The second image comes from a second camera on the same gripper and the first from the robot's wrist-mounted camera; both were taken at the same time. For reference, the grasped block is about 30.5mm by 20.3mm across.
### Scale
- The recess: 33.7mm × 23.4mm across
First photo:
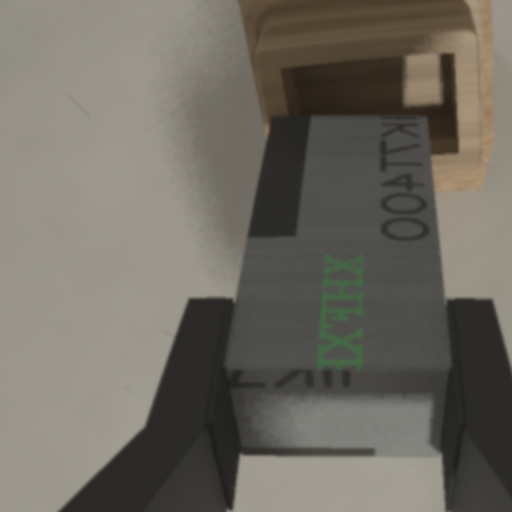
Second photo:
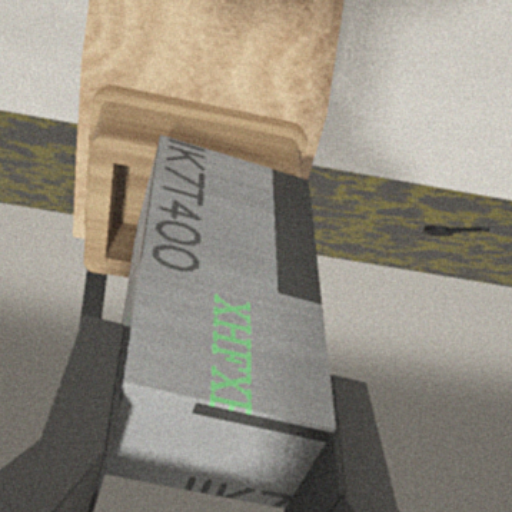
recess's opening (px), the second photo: (187, 227)

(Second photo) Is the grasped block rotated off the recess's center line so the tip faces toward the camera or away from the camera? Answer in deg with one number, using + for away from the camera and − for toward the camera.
0
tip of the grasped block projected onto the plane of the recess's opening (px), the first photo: (349, 151)
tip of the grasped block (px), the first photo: (349, 157)
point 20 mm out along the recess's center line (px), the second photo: (182, 284)
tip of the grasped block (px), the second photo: (221, 200)
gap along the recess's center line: 2 mm
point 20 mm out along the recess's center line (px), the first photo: (372, 164)
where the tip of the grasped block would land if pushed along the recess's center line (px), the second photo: (221, 194)

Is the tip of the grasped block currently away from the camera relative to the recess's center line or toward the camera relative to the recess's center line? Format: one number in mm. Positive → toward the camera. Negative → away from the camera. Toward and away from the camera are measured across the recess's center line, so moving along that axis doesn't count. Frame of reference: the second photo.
8
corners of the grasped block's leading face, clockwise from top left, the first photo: (271, 115), (426, 115), (421, 198), (278, 198)

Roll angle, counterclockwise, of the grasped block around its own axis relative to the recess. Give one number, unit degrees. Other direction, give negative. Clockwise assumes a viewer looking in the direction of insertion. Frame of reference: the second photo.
-6

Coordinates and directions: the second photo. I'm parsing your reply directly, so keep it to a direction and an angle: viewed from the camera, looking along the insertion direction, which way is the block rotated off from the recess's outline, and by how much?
clockwise 6°
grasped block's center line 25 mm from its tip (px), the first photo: (346, 231)
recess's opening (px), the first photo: (372, 111)

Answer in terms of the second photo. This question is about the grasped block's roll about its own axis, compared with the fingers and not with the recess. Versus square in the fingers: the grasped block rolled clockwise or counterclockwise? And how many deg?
0°
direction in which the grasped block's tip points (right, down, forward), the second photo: [-0.01, -0.75, 0.67]

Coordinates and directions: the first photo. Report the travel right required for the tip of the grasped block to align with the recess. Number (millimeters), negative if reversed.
4

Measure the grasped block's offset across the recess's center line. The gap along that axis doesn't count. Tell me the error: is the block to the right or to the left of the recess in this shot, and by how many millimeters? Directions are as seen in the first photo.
To the left, 4 millimeters
